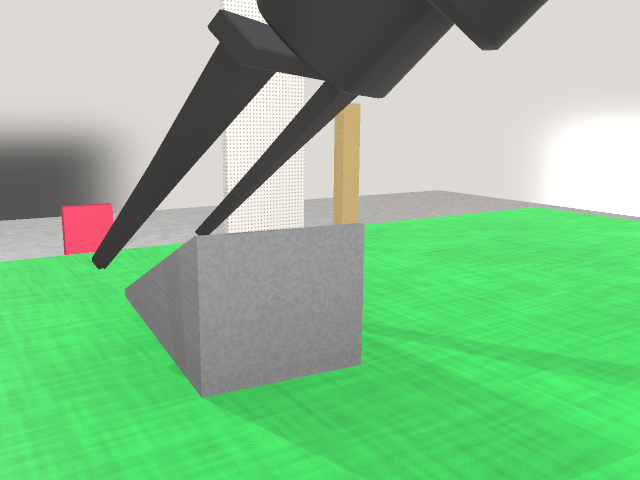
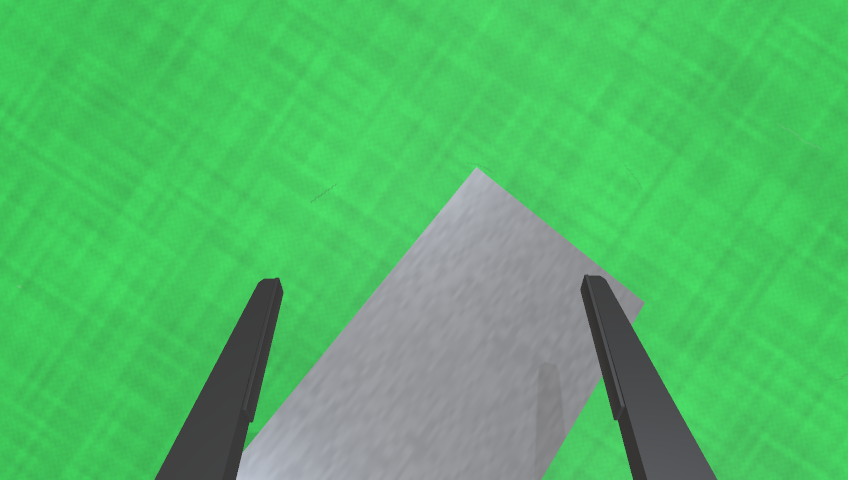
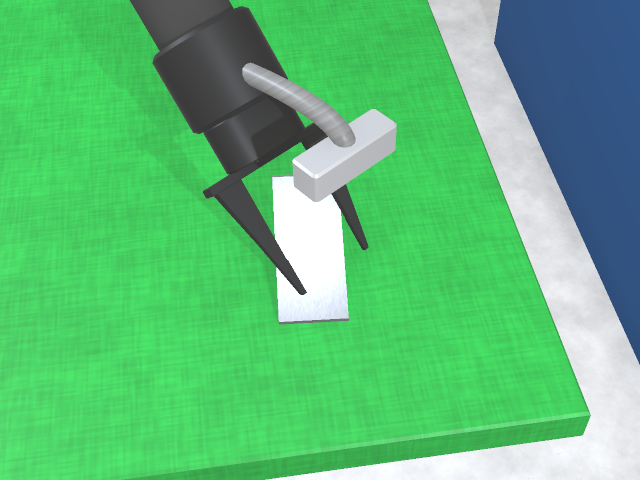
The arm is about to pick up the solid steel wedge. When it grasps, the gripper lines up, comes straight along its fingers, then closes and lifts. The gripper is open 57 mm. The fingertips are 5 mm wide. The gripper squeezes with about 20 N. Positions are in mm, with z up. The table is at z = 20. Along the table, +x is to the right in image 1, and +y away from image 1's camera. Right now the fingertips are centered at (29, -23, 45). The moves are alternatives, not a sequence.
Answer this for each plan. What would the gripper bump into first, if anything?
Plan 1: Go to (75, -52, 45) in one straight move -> The solid steel wedge
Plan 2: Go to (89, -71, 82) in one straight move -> Nothing
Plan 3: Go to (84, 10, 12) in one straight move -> The solid steel wedge
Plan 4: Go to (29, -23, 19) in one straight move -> The solid steel wedge
